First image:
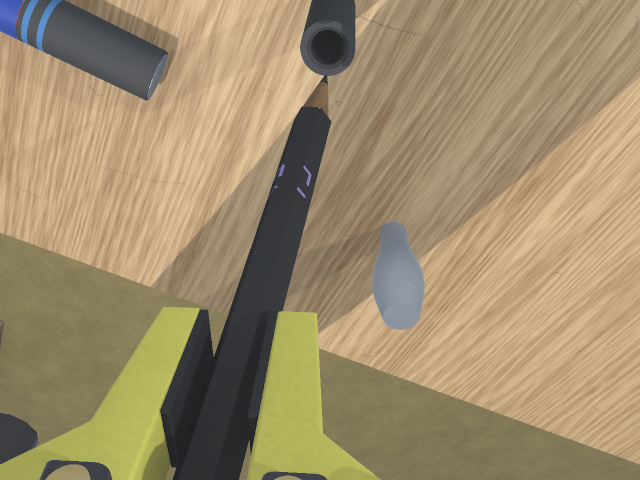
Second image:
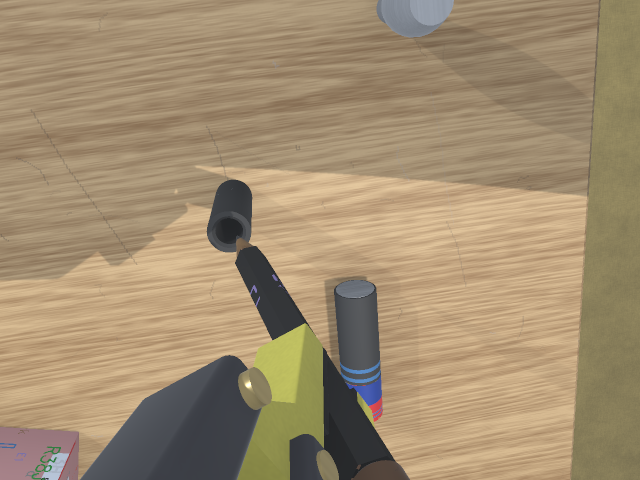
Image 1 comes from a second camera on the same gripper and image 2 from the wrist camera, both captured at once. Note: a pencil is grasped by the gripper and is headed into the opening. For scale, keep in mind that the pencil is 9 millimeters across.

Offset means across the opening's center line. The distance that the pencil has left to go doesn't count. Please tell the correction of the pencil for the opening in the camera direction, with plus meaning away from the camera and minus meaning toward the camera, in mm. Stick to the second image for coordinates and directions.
+3 mm

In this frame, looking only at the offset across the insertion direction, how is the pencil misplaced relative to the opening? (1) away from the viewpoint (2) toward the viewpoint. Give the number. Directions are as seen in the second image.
2

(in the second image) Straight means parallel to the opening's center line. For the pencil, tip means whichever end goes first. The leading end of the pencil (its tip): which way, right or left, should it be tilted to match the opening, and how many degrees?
Right, 12°

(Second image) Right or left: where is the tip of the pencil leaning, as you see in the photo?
left

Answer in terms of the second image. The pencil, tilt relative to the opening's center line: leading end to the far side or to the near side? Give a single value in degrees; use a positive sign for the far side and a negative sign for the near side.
2

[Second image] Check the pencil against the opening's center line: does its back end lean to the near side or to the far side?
near side
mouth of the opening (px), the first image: (327, 48)
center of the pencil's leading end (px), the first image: (325, 76)
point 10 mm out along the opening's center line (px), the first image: (326, 61)
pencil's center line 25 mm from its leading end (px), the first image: (308, 134)
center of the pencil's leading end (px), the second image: (237, 236)
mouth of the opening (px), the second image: (229, 232)
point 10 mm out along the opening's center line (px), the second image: (227, 242)
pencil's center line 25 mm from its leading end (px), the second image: (254, 266)
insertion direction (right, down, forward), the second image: [-0.10, -0.35, 0.93]
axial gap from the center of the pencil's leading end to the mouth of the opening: 1.0 cm
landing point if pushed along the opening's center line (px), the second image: (238, 226)
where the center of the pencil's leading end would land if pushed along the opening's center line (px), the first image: (327, 62)

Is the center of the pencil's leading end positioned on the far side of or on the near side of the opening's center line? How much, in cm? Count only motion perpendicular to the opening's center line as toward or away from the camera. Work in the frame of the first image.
0.4 cm to the far side
